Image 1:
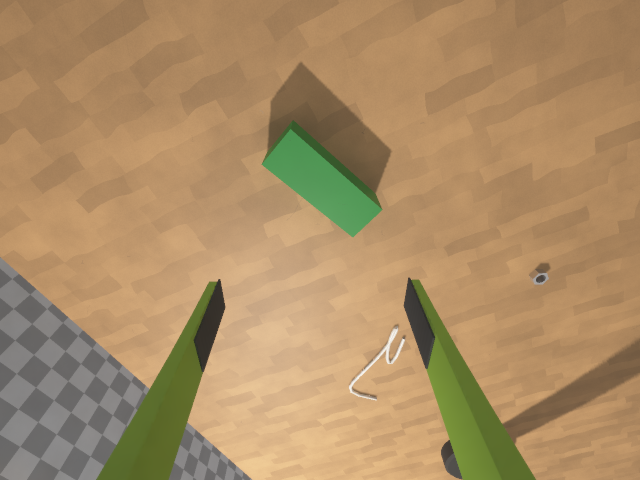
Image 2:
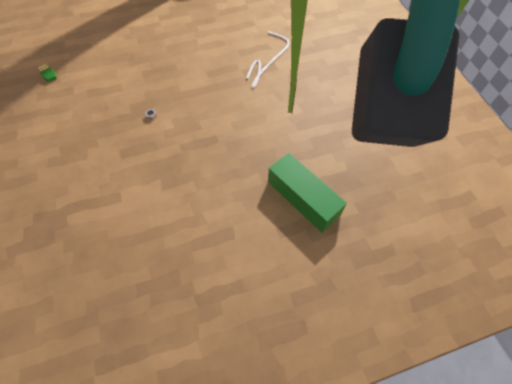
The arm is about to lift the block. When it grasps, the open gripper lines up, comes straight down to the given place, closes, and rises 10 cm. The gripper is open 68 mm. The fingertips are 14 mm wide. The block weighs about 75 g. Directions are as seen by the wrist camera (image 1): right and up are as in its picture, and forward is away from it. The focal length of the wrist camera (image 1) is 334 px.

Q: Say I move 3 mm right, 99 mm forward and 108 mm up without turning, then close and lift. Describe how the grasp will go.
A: The fingers miss it, and close on air.

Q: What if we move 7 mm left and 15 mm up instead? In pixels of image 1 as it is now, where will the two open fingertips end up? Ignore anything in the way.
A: (203, 252) and (385, 251)

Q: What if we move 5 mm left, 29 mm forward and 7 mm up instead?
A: (229, 267) and (378, 266)
